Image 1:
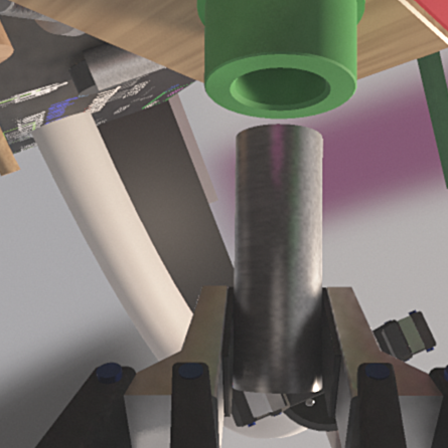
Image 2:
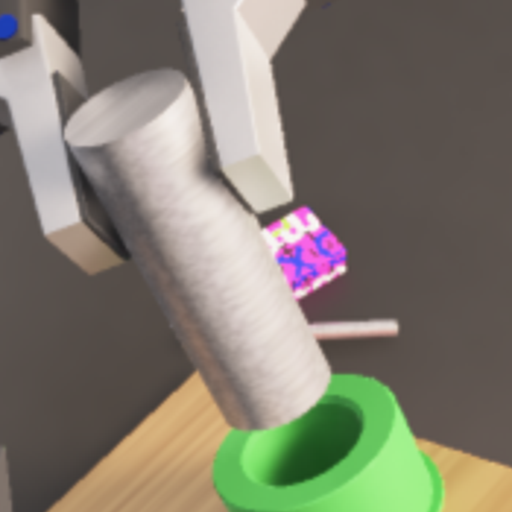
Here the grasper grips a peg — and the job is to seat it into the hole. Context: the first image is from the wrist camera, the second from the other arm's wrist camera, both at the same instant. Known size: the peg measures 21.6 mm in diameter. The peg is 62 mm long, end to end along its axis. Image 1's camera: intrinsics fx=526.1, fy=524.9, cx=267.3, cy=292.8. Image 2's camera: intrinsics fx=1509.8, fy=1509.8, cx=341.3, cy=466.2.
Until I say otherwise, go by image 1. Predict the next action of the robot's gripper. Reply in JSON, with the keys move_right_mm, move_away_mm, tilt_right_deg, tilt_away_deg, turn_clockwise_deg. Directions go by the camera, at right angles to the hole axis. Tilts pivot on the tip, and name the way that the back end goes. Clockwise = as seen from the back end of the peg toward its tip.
{"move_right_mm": 0.3, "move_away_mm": 0.2, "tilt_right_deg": 0, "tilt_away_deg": 0, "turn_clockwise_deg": 0}
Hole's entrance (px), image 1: (280, 91)
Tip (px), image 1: (278, 139)
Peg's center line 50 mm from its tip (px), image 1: (277, 339)
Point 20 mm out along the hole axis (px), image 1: (279, 169)
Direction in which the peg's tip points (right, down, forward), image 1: [0.01, -1.00, 0.04]
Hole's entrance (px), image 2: (302, 439)
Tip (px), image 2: (275, 391)
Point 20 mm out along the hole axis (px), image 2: (260, 360)
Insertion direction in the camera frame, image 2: [0.36, 0.71, 0.60]
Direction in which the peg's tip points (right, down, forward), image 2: [0.37, 0.71, 0.60]
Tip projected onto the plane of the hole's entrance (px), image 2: (301, 439)
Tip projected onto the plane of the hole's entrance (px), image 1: (279, 90)
